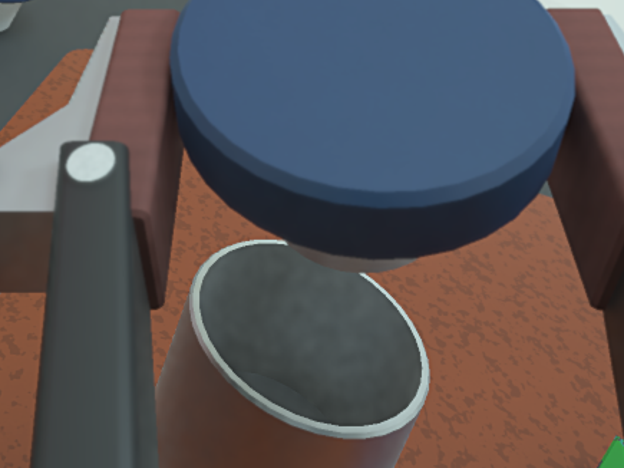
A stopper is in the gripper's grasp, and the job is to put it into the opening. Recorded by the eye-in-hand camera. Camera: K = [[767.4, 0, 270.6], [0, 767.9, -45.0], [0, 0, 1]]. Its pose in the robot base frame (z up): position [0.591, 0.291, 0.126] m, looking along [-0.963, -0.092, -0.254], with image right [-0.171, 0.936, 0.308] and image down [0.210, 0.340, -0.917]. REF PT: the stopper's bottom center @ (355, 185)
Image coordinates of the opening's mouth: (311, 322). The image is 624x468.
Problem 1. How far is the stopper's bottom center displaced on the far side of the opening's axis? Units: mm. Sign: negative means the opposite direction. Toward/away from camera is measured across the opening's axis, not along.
0.0

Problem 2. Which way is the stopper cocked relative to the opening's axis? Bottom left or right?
Right

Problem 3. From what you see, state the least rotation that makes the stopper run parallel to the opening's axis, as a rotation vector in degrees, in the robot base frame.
[-14, -23, 0]

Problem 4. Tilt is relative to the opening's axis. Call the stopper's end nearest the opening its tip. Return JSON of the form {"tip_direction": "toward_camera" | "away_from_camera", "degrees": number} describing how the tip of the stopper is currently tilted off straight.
{"tip_direction": "away_from_camera", "degrees": 25}

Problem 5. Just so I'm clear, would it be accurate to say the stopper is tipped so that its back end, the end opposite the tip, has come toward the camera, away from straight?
Yes

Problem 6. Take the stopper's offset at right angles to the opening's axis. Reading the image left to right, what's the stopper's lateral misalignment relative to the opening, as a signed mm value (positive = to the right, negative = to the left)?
-1.3 mm

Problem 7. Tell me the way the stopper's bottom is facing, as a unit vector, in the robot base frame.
[-0.39, 0.23, -0.89]

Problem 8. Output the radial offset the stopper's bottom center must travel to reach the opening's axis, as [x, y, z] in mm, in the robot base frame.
[0.2, 1.3, 0.0]

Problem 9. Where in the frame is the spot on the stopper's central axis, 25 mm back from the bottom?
(367, 46)

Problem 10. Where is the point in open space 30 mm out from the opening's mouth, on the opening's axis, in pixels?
(384, 140)

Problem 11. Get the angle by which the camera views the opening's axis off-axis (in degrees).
52°

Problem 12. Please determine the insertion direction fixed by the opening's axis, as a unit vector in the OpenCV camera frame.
[-0.31, 0.92, 0.25]

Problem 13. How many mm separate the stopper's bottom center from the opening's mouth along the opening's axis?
22.2 mm

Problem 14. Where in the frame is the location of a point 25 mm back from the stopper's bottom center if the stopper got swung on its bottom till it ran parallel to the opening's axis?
(422, 18)

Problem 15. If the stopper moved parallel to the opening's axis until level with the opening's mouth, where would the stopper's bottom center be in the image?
(302, 318)
